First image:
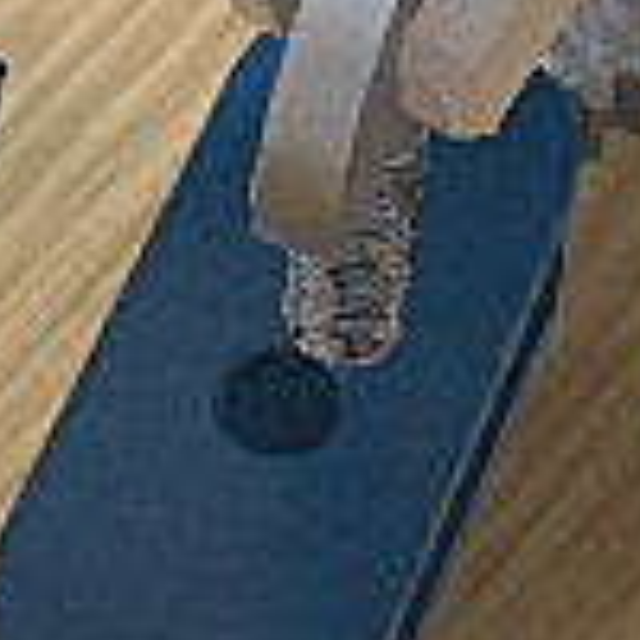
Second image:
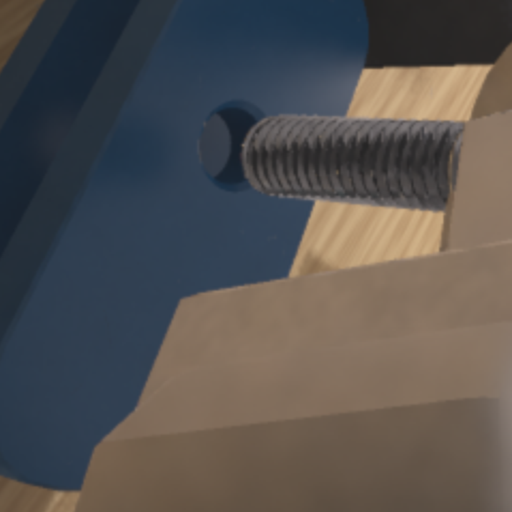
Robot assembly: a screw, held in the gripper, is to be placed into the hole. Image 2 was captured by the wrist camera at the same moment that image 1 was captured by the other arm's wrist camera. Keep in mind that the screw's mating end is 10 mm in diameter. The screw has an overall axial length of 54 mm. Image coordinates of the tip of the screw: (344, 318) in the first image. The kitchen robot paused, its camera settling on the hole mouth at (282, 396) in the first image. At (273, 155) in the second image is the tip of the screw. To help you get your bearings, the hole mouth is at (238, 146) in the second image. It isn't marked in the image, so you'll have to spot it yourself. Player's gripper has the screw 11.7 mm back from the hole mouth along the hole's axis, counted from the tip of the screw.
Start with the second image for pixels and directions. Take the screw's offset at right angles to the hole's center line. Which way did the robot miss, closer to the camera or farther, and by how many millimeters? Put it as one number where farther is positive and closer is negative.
-5.2 mm

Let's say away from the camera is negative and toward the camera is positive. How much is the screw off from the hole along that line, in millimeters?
+5.2 mm

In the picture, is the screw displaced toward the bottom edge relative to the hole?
Yes

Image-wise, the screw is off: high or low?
Low

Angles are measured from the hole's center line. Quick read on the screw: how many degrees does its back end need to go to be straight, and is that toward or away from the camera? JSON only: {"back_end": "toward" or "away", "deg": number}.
{"back_end": "away", "deg": 2}

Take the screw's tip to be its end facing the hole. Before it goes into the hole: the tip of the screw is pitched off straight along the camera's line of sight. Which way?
Away from the lens
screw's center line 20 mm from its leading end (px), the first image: (357, 186)
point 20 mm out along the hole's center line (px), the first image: (281, 281)
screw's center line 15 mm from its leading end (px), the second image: (369, 161)
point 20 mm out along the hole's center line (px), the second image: (357, 149)
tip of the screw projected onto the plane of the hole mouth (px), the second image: (204, 152)
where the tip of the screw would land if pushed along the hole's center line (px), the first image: (342, 383)

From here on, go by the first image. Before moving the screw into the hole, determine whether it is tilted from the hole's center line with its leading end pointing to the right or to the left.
left

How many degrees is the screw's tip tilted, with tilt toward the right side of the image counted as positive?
-2°
